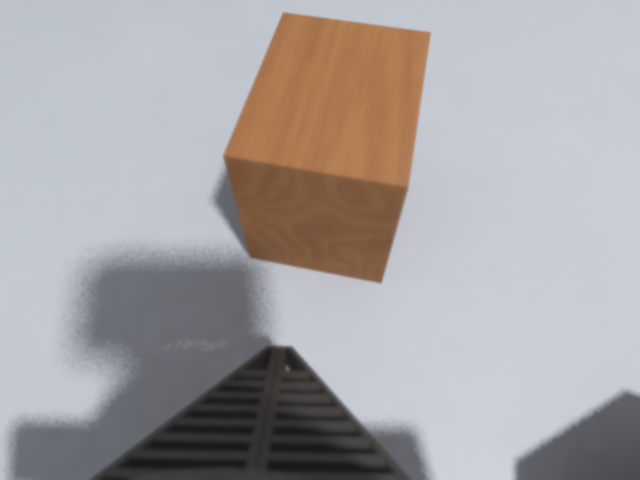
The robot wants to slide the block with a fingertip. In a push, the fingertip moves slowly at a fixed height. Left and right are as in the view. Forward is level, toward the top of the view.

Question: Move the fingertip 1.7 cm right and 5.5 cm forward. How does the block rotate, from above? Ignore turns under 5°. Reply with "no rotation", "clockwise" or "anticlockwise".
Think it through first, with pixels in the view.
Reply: The push goes from (279, 355) to (344, 178).
In the view, it goes mostly up.
The center of mass is at (334, 153). Projected to the push's height, it's at (334, 148).
The push's line passes right of the center of mass.
Pushing up, right of the center of mass, turns it counterclockwise.
Answer: anticlockwise
